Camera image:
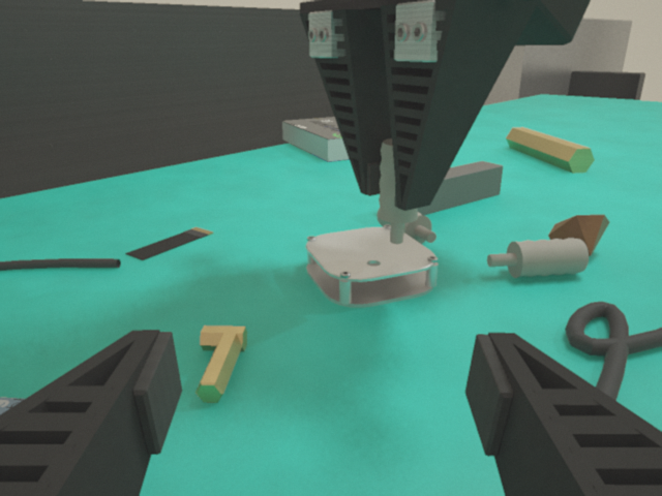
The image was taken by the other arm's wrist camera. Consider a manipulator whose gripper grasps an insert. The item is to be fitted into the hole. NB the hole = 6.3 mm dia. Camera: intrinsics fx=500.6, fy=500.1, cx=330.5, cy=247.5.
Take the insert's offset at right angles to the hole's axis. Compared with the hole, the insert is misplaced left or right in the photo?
Right

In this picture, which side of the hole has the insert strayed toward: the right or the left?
It has strayed toward the right.

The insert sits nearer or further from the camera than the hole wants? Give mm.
Further, 5.1 mm.

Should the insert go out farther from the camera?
No

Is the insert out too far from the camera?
Yes
